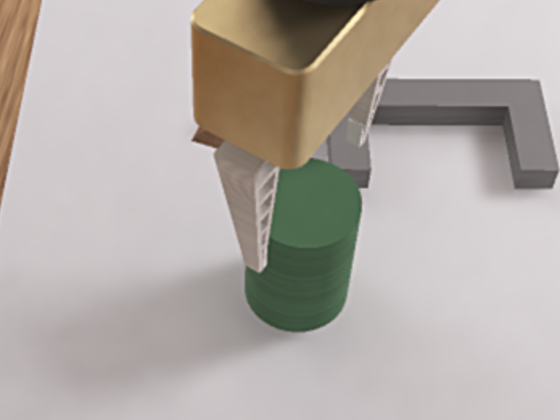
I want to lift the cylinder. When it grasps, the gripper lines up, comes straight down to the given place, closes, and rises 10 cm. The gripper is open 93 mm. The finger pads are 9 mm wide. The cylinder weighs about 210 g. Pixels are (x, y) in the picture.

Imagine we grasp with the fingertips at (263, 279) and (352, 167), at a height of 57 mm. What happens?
It's held firmly, and lifts cleanly.
